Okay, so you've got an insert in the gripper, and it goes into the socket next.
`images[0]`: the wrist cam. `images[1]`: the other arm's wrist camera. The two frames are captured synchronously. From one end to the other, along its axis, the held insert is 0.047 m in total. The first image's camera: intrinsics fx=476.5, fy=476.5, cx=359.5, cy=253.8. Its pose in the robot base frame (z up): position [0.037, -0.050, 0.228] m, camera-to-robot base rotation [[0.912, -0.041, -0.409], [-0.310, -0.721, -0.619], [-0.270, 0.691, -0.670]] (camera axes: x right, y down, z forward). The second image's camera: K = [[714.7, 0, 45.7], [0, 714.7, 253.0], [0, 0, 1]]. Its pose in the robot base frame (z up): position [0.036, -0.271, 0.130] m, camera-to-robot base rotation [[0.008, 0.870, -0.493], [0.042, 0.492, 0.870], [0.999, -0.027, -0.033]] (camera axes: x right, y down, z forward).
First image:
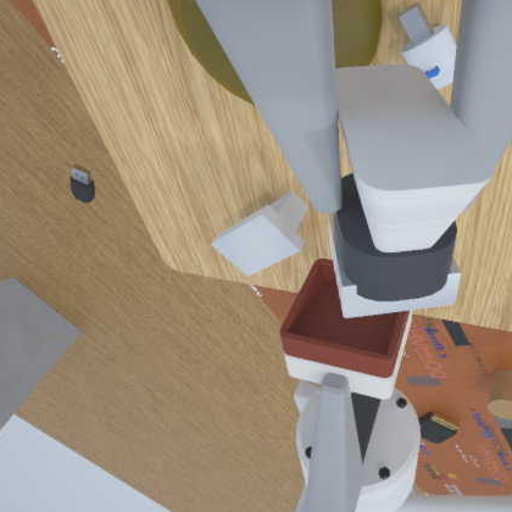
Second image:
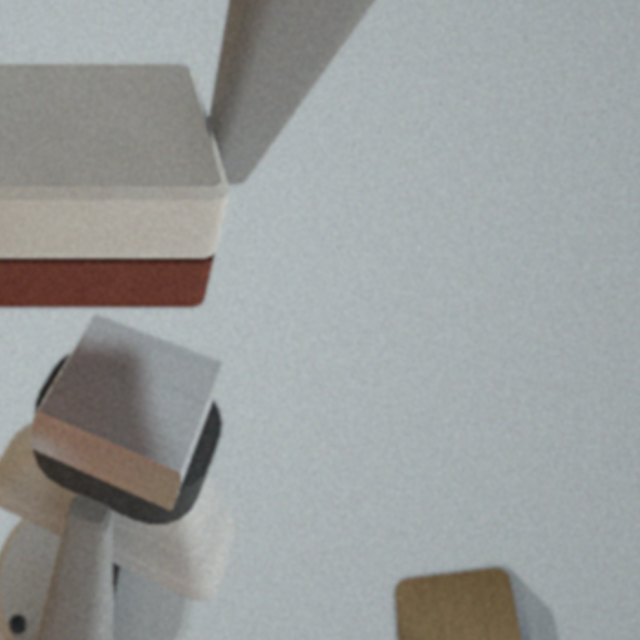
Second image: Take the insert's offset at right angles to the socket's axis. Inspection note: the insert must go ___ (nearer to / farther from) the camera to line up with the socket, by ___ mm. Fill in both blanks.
Farther from, 13.2 mm
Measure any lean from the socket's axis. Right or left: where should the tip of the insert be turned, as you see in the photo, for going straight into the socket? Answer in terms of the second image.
left
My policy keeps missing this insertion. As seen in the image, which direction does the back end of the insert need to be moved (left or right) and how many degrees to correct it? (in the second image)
Right, 2 degrees
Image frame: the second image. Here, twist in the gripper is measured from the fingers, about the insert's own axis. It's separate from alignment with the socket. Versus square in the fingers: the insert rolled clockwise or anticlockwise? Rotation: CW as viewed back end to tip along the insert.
anticlockwise
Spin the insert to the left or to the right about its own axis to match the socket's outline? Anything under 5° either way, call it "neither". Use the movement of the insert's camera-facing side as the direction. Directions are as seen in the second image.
right
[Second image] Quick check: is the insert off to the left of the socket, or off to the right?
It's off to the right.
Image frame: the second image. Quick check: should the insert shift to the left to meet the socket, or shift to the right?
It should shift to the left.
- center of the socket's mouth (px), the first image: (350, 303)
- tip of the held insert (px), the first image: (387, 275)
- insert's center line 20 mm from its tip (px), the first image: (391, 216)
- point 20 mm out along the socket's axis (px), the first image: (348, 260)
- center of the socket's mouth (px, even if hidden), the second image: (88, 231)
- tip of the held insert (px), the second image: (133, 385)
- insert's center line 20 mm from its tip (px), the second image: (122, 442)
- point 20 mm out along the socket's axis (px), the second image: (84, 305)
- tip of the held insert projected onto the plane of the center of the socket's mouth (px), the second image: (147, 289)
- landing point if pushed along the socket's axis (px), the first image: (386, 334)
